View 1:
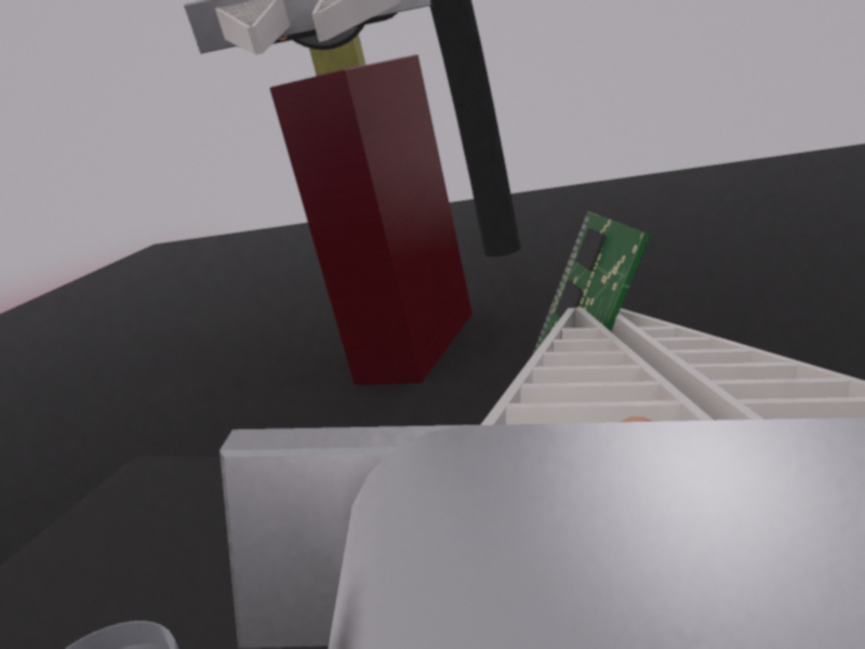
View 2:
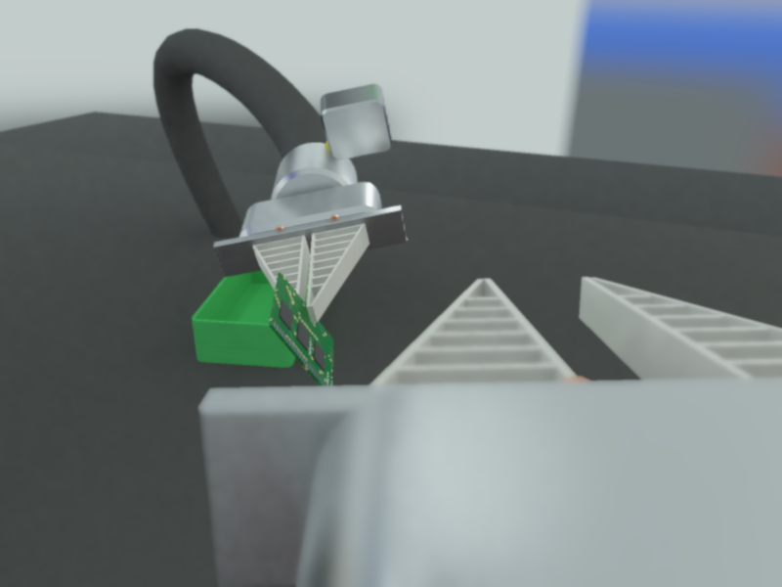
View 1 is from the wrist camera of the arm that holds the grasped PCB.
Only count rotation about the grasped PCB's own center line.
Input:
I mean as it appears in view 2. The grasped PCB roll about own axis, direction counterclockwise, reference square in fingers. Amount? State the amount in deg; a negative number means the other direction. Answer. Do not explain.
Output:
19.1

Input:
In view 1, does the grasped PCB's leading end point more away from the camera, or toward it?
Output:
away
